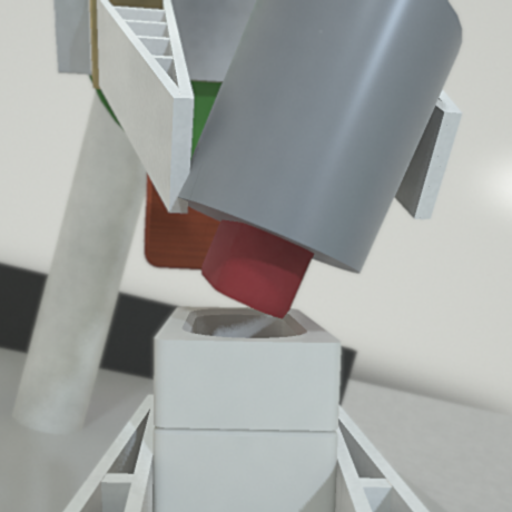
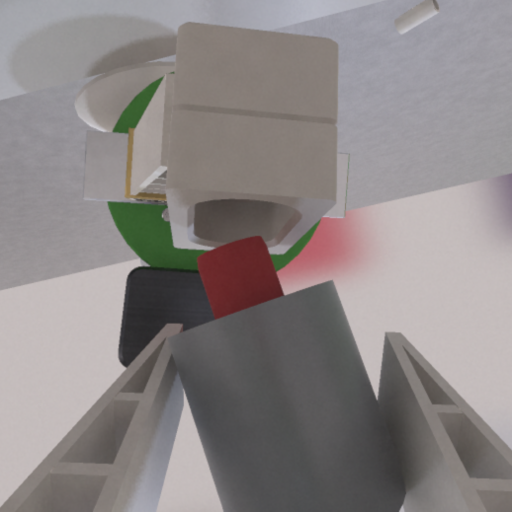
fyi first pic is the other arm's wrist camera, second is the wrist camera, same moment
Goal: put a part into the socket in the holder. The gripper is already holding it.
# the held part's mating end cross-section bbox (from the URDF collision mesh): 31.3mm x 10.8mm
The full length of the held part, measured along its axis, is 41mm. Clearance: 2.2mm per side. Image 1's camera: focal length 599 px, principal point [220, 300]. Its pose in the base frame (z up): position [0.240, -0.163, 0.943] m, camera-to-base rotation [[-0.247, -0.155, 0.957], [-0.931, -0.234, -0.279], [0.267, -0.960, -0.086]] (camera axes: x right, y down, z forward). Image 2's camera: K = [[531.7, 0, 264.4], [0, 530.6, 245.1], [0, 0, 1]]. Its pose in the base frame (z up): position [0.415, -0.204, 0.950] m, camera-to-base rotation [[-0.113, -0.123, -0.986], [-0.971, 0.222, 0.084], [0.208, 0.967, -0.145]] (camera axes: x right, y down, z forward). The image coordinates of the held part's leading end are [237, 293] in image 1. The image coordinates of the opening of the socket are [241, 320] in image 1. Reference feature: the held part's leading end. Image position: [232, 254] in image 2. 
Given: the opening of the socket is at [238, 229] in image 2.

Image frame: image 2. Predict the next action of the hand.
Swing the part's rear end 22 degrees left and 3 degrees towards the camera, pivoting on its leading end. Roll it 8 degrees clockwise, as seen from its rear end. Then slide it straight in.
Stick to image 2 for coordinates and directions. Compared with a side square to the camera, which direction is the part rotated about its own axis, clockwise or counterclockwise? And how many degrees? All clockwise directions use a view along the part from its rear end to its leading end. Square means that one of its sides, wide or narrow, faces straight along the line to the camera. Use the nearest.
0 degrees
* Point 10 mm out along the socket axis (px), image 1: [243, 255]
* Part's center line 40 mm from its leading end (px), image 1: [344, 42]
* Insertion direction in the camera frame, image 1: [-0.02, 1.00, 0.08]
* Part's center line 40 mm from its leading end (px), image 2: [313, 488]
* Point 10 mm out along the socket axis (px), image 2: [236, 288]
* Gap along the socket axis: 4.2 mm
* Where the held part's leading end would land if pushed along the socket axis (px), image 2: [233, 230]
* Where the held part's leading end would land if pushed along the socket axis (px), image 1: [236, 321]
